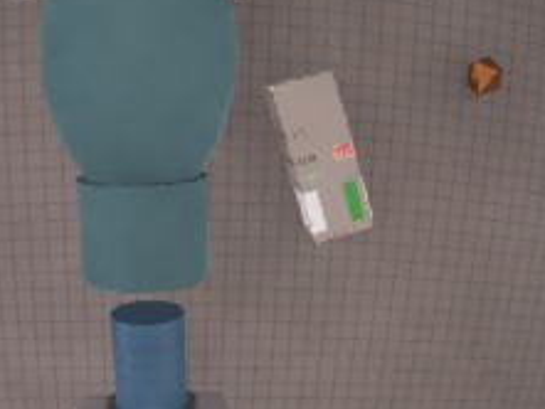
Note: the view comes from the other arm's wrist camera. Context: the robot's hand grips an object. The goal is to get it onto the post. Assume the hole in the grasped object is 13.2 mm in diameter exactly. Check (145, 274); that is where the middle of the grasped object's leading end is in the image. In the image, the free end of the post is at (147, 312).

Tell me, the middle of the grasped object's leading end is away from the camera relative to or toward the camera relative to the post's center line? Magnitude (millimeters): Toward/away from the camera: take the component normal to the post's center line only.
toward, 7.9 mm

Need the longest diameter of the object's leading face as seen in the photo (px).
127 px

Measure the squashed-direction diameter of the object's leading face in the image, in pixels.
36 px

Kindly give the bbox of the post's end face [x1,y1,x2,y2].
[110, 300, 184, 325]

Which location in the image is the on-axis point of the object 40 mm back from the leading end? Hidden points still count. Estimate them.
(137, 11)

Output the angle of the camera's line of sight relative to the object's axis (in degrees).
73.5°

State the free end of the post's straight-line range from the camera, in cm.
12.0 cm

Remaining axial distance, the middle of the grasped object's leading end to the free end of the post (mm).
9.1 mm

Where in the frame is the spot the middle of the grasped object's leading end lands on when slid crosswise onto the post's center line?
(145, 260)

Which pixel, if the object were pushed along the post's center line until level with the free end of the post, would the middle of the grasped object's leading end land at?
(147, 328)
